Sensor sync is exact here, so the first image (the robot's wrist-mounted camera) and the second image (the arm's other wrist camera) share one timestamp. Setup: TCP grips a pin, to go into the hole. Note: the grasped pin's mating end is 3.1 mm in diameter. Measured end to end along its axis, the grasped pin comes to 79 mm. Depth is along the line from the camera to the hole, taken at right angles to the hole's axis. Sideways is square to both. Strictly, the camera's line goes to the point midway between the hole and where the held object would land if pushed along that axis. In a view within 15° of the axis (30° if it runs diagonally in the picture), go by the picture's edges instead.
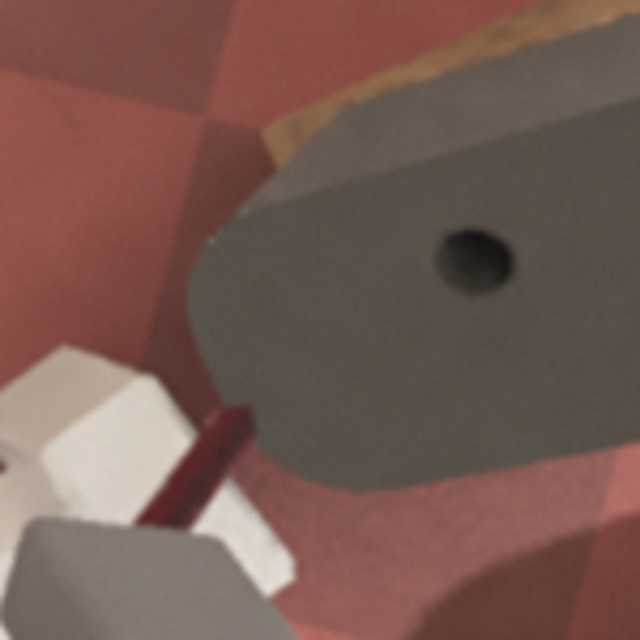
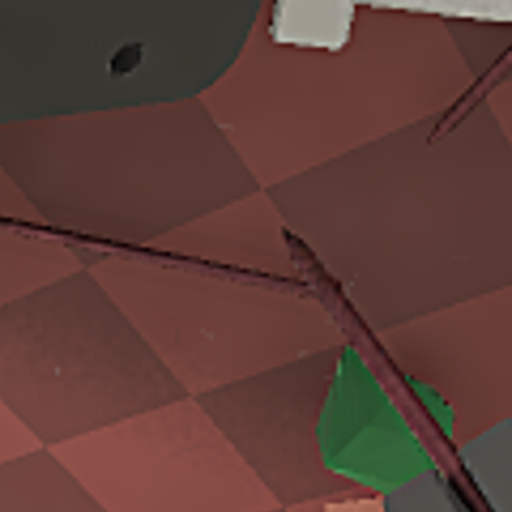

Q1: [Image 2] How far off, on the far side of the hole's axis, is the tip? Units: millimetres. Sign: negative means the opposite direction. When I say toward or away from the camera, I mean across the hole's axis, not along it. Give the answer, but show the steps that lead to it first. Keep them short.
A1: Image 2: tip at [282, 228], hole at [128, 60]
Image 1: tip at [248, 407], hole at [471, 264]
Let g be the gap along the axis, d the offset away from image 2's camera, and s the offset to the right in image 2
s ≈ 0.3 mm
In image 2 it looks 31.3 mm out along the axis: 0.77 g + 0.64 d = 31.3
In image 1 it looks -6.1 mm across the axis (right is positive): -0.98 d + 0.21 s = -6.1
Solving: g = 35.4 mm, d = 6.3 mm
So: 6.3

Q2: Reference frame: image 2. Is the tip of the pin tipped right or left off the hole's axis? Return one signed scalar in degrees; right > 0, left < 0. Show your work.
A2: Tip at [282, 228]
30 mm back along its center line: [406, 401]
If it were straight, that would be at [430, 390]
The difference has a component of 25.1 px left
At about 8.34 px/mm, that's 25.1 / 8.34 = 3.0 mm
Its rear end leans asin(3.0 / 30) = 6° that way, so its tip points right
So: 6

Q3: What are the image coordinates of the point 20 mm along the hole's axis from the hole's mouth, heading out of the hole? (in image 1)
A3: [404, 357]

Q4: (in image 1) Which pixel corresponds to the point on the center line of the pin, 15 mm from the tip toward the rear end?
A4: [194, 481]

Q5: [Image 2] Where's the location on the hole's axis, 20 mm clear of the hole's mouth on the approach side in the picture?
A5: [201, 141]

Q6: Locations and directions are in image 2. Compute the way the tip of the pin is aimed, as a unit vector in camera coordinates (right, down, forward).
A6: [-0.37, -0.72, 0.59]

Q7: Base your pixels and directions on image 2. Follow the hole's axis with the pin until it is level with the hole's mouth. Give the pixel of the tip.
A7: [147, 78]

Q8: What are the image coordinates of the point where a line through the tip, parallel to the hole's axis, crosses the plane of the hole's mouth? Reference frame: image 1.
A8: [386, 238]

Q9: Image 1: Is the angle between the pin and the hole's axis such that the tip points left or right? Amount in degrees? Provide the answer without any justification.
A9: left, 4 degrees

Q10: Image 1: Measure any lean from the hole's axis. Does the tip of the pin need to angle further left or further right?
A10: Further right

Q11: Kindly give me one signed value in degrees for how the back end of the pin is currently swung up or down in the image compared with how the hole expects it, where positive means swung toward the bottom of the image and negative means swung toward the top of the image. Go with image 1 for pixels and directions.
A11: -5°

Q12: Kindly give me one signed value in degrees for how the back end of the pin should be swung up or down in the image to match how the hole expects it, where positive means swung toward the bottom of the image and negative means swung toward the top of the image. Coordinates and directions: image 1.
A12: +5°
